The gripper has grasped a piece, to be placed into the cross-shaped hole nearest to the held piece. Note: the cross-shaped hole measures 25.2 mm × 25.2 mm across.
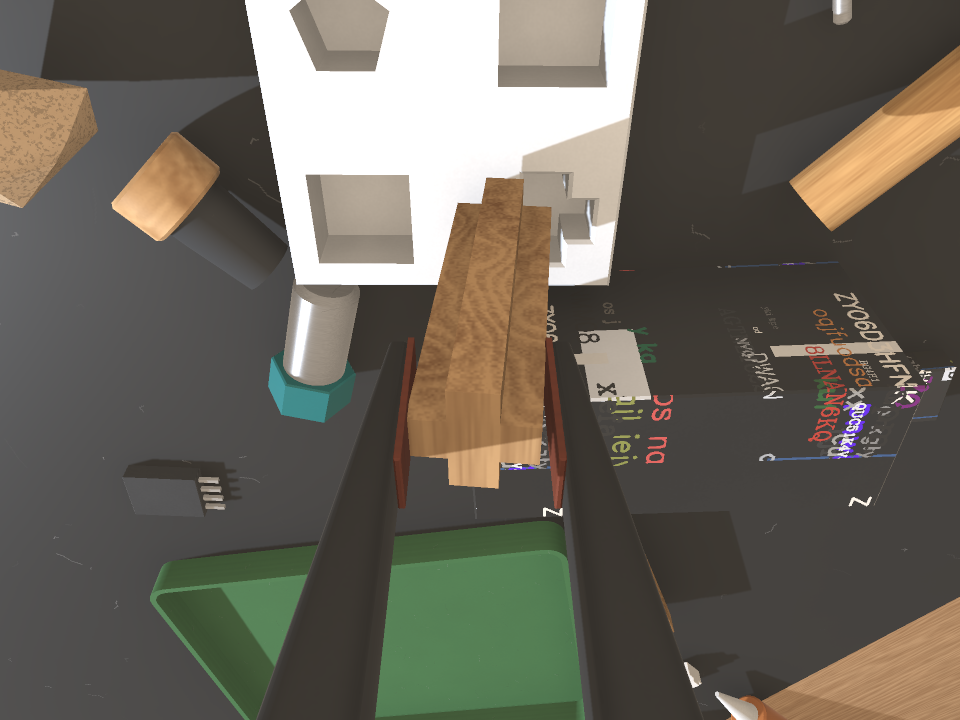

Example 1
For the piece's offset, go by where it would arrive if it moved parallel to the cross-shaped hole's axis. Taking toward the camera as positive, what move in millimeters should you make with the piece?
-4.2 mm
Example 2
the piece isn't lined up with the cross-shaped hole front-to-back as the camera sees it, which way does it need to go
back, away from the camera
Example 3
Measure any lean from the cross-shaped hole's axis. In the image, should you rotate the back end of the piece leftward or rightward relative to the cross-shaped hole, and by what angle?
Rightward, 6°
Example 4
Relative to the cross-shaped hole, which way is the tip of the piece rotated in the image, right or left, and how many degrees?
Right, 6 degrees
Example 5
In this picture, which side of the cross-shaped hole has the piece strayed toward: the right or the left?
It has strayed toward the left.
